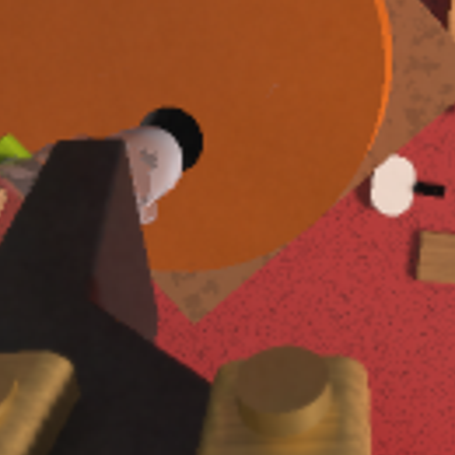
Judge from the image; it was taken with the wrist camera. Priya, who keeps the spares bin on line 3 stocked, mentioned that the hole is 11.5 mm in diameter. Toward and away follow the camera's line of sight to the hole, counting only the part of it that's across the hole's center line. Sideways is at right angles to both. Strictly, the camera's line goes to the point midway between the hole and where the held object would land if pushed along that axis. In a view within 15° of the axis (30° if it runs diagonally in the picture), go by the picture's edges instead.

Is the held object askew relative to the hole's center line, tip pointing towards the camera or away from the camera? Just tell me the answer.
away
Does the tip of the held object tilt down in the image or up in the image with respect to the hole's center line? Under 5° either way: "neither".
neither
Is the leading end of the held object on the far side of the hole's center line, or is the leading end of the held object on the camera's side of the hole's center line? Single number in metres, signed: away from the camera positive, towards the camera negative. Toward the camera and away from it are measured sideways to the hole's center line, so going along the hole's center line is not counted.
-0.0028
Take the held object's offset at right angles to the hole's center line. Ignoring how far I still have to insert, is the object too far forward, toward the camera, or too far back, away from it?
It's too far forward.
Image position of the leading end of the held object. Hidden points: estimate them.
[146, 161]
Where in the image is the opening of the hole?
[169, 140]
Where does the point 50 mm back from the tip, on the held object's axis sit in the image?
[17, 229]
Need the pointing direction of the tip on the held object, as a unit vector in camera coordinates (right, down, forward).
[-0.02, -0.10, 1.00]
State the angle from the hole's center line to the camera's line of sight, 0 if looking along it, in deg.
19.2°
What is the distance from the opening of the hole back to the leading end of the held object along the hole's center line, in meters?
0.0212 m
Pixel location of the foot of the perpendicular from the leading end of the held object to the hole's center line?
[126, 162]
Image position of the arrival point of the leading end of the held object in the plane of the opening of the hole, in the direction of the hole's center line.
[187, 139]
